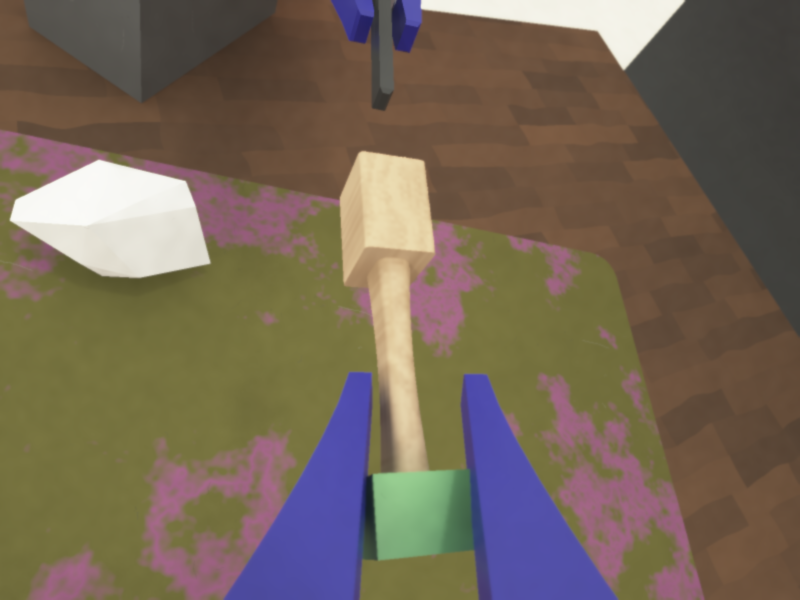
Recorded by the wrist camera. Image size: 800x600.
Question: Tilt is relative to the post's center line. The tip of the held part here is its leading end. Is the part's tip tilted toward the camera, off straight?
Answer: Yes.

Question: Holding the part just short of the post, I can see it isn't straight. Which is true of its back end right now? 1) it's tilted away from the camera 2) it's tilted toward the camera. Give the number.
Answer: 1

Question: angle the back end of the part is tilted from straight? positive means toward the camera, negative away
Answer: -2°

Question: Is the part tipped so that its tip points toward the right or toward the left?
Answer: Its tip points toward the left.

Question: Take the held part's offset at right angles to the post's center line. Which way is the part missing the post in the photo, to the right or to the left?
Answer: It's missing it to the left.

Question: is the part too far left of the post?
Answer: yes

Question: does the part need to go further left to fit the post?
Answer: no

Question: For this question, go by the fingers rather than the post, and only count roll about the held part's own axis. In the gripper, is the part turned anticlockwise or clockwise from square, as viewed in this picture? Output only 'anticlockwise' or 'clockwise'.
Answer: clockwise

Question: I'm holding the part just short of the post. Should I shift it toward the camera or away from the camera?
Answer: I should shift it toward the camera.

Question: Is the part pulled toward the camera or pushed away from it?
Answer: pushed
